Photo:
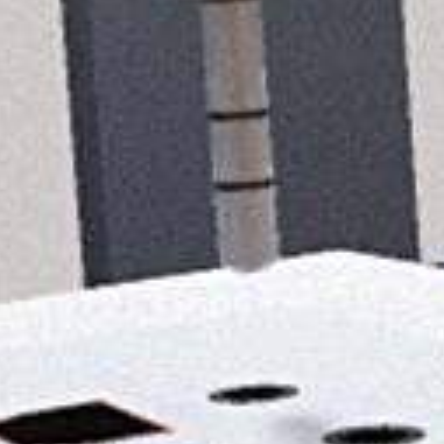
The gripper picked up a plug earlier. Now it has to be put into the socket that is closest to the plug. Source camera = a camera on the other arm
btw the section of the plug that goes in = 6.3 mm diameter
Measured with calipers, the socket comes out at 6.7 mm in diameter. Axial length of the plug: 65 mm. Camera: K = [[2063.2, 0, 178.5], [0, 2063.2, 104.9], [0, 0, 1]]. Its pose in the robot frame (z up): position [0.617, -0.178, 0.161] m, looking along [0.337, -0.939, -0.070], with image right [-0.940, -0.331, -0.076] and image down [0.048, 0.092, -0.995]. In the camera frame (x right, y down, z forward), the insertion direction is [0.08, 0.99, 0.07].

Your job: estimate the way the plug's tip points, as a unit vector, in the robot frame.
[0.00, 0.01, -1.00]
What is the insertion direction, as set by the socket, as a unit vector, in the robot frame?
[0.00, 0.00, -1.00]
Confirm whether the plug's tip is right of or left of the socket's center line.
Right
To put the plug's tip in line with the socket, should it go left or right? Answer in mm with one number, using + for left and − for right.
0.7
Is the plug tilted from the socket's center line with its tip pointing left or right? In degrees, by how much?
0°
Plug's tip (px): (250, 270)
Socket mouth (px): (253, 394)
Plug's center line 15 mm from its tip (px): (239, 132)
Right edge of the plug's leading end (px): (270, 269)
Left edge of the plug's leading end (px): (229, 272)
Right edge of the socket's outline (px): (284, 391)
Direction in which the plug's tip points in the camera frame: [0.08, 0.99, 0.06]
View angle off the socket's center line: 78°
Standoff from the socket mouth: 13.2 mm
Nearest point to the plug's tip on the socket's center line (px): (244, 273)
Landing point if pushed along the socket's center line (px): (259, 390)
